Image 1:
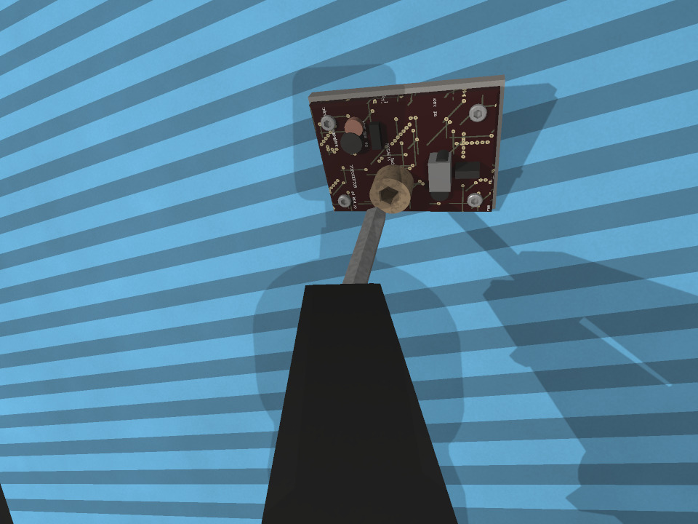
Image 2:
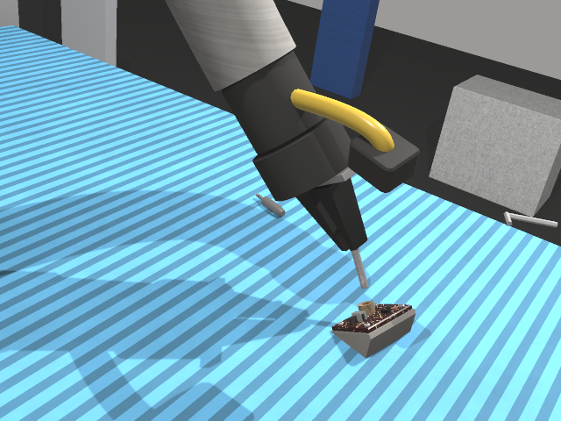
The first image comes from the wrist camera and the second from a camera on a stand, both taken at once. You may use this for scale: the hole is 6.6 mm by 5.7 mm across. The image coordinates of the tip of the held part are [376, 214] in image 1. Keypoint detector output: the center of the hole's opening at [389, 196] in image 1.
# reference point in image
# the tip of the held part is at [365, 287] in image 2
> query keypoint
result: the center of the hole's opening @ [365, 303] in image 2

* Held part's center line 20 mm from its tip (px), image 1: [361, 263]
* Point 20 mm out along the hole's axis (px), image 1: [377, 236]
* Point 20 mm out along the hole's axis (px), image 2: [359, 280]
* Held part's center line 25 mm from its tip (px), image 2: [357, 258]
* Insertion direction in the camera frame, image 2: [0.24, 0.97, 0.09]
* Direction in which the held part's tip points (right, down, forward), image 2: [0.27, 0.96, 0.06]
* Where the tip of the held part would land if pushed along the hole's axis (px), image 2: [368, 302]
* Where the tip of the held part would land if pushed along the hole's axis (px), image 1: [384, 189]
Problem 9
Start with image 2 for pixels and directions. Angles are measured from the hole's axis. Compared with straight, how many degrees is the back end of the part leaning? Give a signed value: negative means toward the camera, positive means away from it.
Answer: +2°
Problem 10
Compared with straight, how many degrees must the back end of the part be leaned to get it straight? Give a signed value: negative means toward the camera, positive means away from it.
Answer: -2°
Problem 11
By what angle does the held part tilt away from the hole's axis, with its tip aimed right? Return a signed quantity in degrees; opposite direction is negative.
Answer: 2
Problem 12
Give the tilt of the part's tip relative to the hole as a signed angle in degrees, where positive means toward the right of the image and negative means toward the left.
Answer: +2°
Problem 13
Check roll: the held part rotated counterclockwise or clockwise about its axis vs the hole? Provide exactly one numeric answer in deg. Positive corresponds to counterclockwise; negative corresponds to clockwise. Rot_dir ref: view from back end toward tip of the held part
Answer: -12
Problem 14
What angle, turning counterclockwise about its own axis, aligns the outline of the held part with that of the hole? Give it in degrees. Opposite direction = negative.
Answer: 12
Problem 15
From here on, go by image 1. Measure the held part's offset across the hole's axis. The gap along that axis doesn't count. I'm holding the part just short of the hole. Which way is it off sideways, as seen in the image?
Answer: Left.
